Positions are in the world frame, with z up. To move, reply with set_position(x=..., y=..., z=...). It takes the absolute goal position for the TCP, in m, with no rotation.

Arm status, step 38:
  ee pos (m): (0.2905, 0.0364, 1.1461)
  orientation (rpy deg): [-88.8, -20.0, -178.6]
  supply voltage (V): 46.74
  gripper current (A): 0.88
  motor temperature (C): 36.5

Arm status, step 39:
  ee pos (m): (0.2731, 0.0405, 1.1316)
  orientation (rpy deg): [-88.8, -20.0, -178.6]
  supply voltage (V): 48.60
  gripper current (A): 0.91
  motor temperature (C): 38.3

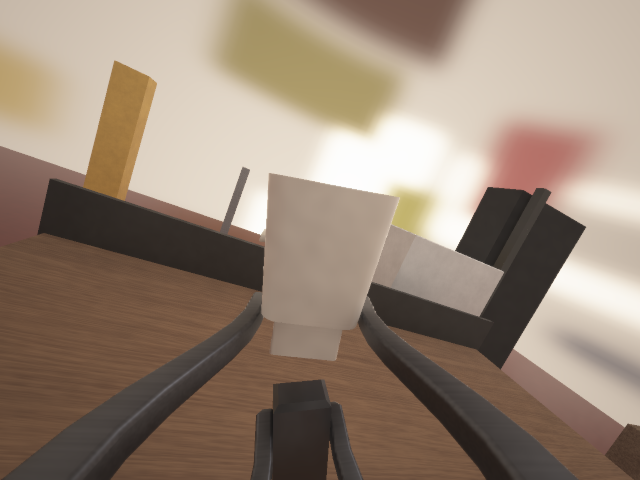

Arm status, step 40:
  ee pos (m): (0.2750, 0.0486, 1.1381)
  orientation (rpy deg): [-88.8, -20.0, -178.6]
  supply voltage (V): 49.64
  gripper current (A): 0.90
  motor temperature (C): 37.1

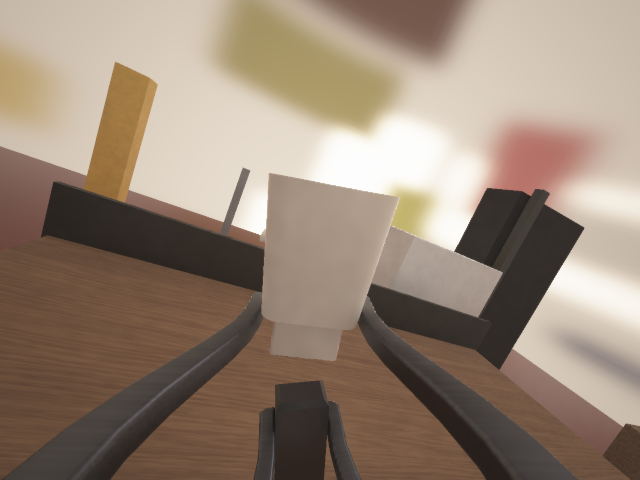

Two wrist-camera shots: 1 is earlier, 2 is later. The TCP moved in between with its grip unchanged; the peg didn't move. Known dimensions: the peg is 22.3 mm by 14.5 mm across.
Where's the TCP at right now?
(0.2750, 0.0486, 1.1381)
